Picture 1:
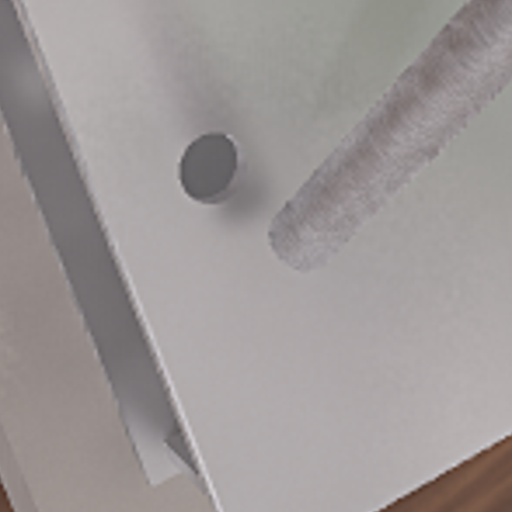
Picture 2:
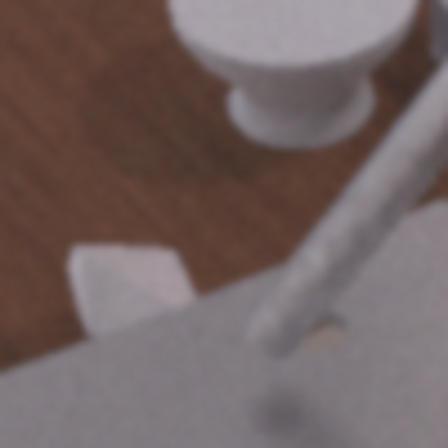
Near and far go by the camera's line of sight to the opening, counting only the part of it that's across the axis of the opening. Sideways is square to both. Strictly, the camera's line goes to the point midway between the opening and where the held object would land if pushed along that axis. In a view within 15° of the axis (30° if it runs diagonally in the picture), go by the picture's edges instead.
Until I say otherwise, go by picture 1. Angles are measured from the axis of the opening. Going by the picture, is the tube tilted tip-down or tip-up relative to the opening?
tip-down

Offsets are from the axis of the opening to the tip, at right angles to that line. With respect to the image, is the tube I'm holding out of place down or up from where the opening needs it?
down

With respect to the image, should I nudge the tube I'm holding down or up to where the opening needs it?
up

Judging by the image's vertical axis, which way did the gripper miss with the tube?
Down

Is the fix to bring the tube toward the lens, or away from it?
Toward the lens, 10 mm.

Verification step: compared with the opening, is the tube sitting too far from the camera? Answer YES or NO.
YES

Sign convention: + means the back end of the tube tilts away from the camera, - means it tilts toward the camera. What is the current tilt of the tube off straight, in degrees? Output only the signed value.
-23
